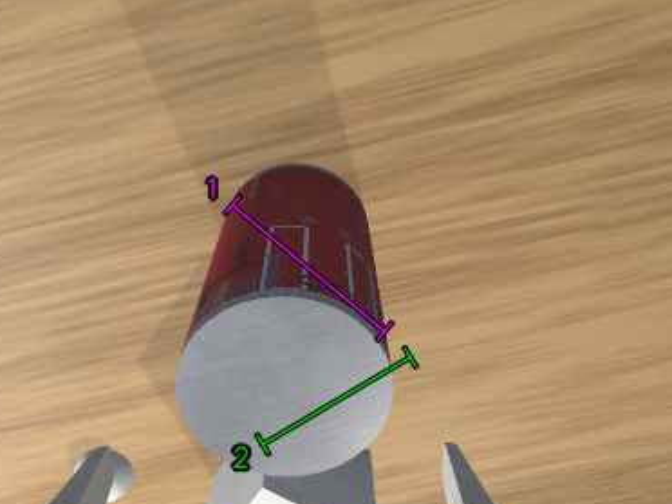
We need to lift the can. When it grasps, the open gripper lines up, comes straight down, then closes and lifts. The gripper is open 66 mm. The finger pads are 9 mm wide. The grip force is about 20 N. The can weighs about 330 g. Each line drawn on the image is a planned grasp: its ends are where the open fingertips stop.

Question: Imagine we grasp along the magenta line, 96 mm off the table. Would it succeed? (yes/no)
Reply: no
